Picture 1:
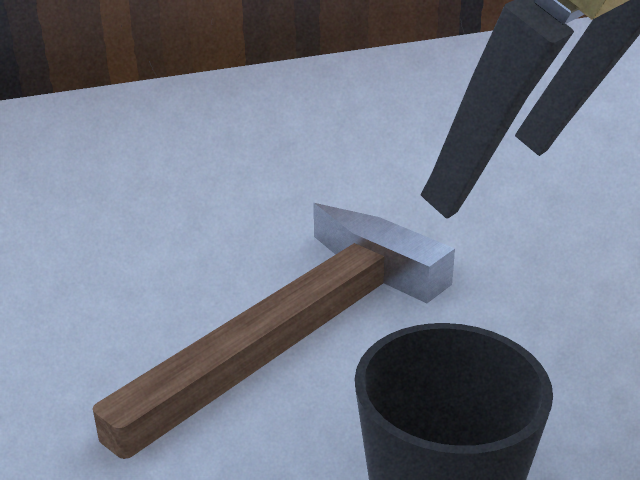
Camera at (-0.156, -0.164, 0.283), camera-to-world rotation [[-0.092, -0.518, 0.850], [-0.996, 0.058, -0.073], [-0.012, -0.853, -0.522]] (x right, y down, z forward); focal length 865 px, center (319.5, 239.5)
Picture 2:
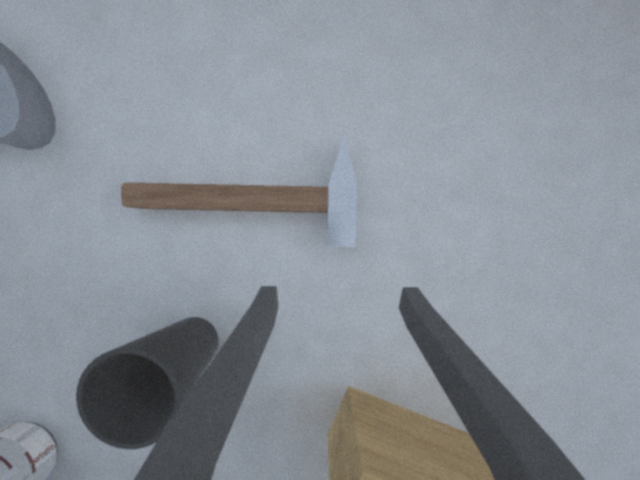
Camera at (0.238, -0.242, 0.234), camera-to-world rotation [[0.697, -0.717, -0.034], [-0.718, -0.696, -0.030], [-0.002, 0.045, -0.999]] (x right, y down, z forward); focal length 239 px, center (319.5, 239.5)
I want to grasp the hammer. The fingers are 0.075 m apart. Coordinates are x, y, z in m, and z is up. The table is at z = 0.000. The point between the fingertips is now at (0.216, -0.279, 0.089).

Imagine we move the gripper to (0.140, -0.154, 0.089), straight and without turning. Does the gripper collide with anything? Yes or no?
No

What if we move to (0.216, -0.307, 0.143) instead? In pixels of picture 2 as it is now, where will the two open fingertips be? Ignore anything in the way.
(304, 384) and (496, 386)

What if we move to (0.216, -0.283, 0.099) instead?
(279, 305) and (410, 307)

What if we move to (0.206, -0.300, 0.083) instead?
(293, 326) and (409, 327)

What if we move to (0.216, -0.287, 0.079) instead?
(289, 300) and (403, 301)
